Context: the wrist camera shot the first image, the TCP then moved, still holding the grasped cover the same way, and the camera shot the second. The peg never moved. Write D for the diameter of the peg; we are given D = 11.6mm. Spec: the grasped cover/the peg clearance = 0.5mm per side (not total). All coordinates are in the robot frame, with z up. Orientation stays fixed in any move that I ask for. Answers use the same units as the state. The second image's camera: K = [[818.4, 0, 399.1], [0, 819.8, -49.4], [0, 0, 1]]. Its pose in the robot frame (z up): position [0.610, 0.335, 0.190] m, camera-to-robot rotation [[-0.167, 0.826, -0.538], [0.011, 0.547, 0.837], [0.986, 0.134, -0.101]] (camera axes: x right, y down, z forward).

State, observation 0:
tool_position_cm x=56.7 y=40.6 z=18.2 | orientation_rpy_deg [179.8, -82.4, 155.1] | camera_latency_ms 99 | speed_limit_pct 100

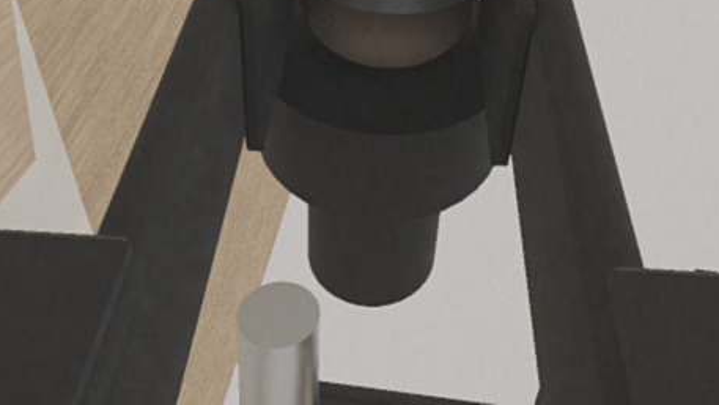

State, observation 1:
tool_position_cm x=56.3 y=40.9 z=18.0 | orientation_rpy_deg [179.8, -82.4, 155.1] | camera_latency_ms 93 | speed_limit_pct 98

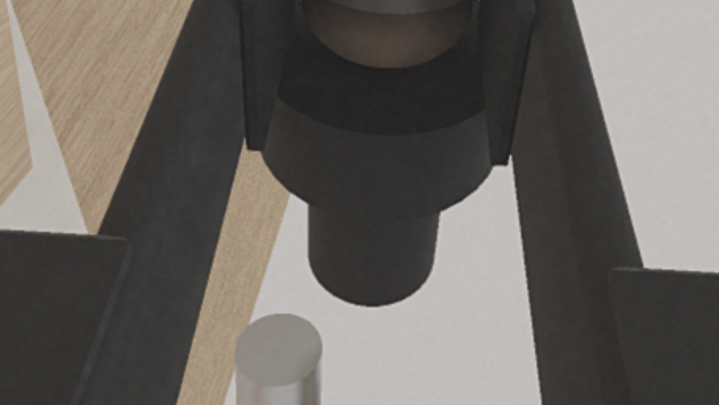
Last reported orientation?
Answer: [179.8, -82.4, 155.1]

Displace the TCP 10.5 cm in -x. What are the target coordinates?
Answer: x=45.8 y=40.9 z=18.0
